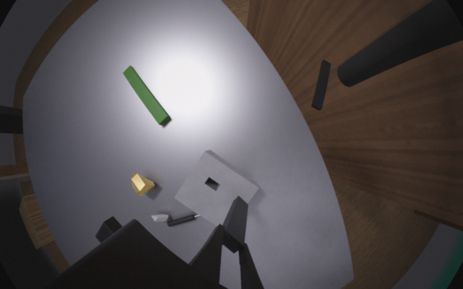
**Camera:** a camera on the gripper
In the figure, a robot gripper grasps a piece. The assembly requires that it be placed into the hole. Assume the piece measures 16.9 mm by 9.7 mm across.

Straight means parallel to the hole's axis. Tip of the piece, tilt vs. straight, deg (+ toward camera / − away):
-4°
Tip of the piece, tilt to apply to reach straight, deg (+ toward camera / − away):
4°
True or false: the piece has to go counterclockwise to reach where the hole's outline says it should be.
True.
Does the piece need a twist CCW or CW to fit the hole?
It needs a 9° twist CCW.
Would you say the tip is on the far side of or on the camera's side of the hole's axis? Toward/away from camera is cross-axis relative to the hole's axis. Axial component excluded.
far side
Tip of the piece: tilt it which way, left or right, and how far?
8° to the left
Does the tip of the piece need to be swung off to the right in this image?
No.
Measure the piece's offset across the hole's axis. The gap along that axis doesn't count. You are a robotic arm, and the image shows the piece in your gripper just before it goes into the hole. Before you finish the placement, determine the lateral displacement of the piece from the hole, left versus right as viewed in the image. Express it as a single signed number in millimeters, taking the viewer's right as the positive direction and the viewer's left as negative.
+37.2 mm
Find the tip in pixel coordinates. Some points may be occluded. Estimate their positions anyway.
(240, 202)
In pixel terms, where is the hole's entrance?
(212, 184)
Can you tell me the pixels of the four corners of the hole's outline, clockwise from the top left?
(208, 176), (220, 184), (216, 191), (204, 183)
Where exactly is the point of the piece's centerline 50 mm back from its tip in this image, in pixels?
(237, 216)
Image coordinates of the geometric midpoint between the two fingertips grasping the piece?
(231, 235)
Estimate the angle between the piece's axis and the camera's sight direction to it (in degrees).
17°
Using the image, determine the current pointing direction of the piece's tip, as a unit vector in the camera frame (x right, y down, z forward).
[0.13, 0.07, 0.99]
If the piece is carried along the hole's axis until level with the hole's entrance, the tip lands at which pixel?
(240, 202)
